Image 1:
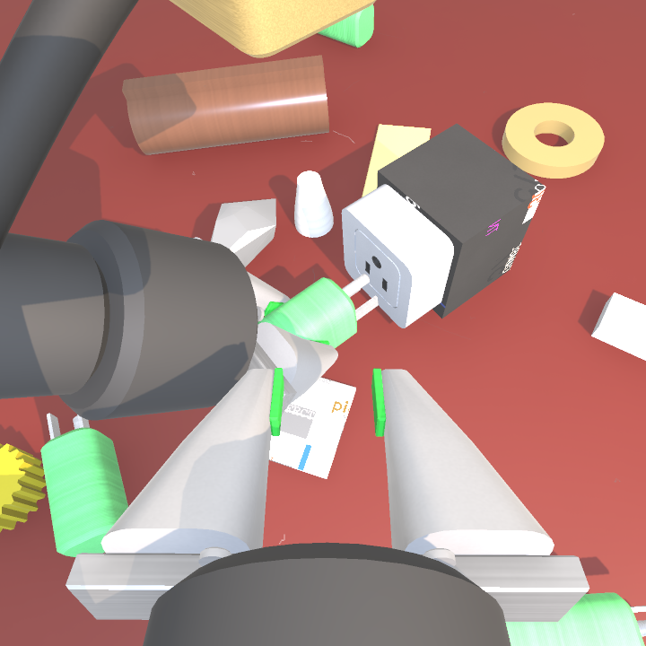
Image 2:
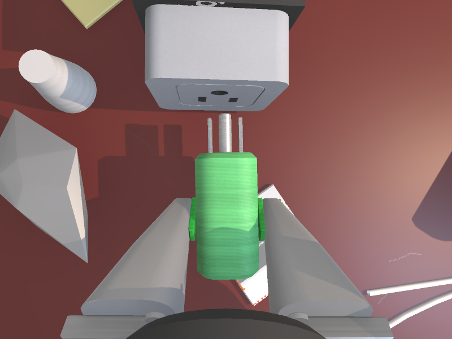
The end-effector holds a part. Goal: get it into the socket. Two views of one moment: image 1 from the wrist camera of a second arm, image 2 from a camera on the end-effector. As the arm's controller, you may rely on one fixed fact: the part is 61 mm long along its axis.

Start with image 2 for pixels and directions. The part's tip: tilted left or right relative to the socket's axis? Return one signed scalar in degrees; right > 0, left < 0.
-1

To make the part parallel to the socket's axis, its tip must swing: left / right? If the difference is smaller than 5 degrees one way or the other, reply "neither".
neither

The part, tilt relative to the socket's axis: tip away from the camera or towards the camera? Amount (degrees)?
towards, 1 degree

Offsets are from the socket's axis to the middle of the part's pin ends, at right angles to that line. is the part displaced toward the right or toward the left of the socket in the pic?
toward the right

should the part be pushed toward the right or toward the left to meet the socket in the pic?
toward the left

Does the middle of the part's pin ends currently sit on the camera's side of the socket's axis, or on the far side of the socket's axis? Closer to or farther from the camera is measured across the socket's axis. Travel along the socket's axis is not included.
far side
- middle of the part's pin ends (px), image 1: [367, 285]
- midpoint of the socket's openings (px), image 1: [376, 269]
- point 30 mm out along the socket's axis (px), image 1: [324, 304]
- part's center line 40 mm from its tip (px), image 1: [298, 334]
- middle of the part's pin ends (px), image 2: [224, 116]
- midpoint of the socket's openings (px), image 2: [218, 96]
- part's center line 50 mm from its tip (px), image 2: [227, 240]
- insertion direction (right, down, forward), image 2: [0.00, -1.00, 0.01]
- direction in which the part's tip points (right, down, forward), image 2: [-0.02, -1.00, 0.00]
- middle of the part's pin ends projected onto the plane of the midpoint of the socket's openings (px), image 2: [225, 98]
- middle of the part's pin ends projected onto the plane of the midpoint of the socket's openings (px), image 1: [380, 277]

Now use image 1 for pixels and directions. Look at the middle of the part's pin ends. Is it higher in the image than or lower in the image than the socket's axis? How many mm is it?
lower, 3.8 mm
